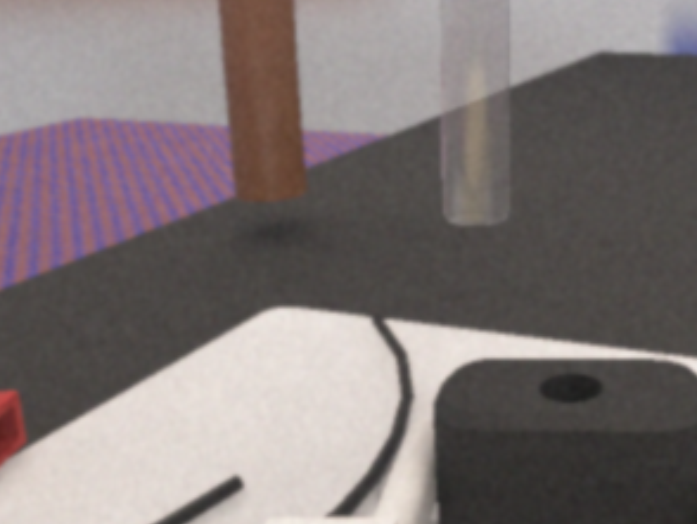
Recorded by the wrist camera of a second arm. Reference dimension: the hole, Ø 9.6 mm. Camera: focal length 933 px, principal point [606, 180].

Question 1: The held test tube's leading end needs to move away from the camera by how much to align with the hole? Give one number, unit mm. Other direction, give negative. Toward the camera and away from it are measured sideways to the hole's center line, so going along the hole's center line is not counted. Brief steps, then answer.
Tip at [476, 218], hole at [571, 387]
Gap along the axis ≈ 29.1 mm
Pushed straight in, it lands at [483, 425]
Its miss has a component of 33.8 px nearer to the camera
Scale that way ≈ 3.33 px/mm
Offset = 33.8 / 3.33 = 10.2 mm
Final answer: 10.2

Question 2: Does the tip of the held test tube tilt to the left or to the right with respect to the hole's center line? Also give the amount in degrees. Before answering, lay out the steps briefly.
Tip at [476, 218]
20 mm back along its center line: [475, 60]
If it were straight, that would be at [471, 61]
The difference has a component of 3.8 px to the right
At about 8.21 px/mm, that's 3.8 / 8.21 = 0.5 mm
Its back end leans asin(0.5 / 20) = 1° that way, so its tip points to the left
Final answer: 1° left

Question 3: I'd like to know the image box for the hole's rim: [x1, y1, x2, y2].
[538, 373, 603, 402]

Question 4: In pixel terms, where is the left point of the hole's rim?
[538, 389]

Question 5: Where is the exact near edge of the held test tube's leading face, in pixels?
[475, 225]

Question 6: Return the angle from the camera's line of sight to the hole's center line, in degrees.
64

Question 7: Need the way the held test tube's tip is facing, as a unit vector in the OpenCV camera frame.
[-0.02, 0.98, 0.21]
